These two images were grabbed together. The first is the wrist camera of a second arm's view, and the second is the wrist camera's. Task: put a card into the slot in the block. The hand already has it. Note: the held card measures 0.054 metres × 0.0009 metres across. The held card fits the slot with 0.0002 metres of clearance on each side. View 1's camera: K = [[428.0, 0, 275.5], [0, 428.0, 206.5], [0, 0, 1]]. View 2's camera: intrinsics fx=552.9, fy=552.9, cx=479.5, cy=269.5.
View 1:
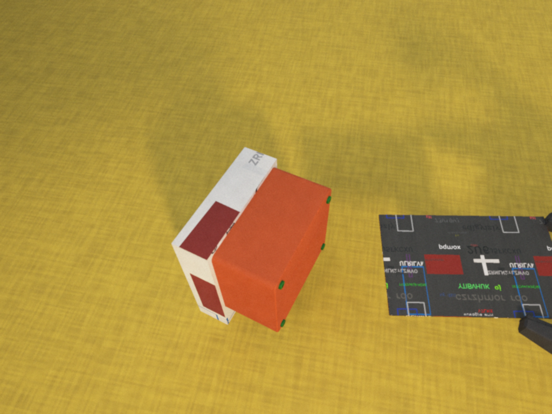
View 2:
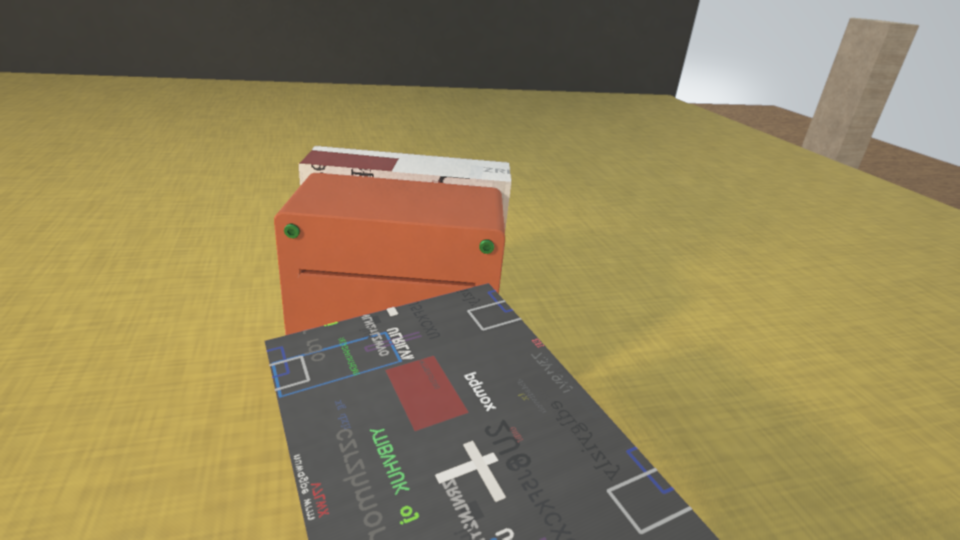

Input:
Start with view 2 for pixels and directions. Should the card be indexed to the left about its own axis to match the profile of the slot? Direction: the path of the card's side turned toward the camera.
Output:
no
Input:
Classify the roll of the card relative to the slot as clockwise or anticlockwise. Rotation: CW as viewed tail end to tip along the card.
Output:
anticlockwise
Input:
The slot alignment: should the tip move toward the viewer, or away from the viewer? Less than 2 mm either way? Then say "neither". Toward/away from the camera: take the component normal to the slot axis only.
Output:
away
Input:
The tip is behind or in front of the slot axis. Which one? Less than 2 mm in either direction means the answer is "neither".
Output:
in front
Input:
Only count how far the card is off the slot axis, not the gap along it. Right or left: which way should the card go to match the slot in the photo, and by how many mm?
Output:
Left, 1.5 mm
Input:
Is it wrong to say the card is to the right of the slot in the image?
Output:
No
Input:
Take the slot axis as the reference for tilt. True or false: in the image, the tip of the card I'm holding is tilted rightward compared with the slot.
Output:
False
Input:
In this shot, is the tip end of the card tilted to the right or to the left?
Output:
It's tilted to the left.
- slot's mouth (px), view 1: (304, 253)
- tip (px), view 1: (383, 261)
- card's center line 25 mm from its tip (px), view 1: (434, 262)
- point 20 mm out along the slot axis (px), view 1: (338, 267)
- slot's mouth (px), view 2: (388, 278)
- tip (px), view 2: (384, 310)
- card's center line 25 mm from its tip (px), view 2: (421, 376)
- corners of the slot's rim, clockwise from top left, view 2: (303, 270), (472, 283), (472, 287), (303, 274)
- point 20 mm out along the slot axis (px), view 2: (377, 314)
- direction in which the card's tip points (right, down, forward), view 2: [-0.43, -0.47, 0.77]
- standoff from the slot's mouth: 40.8 mm
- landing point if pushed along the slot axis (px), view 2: (406, 236)
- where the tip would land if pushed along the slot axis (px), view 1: (309, 231)
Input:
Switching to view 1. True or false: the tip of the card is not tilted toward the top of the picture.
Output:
True
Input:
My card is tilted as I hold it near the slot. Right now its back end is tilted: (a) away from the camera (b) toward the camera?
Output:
a
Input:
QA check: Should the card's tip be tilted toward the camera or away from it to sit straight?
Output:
The tip should be tilted 13° away from the camera.
